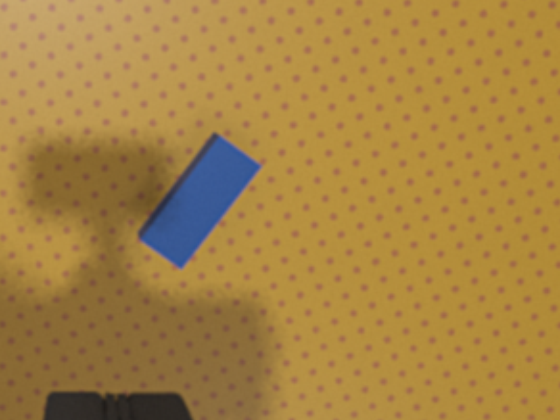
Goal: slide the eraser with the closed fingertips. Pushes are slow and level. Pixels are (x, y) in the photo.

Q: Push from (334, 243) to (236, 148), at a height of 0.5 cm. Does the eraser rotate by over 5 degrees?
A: Yes.
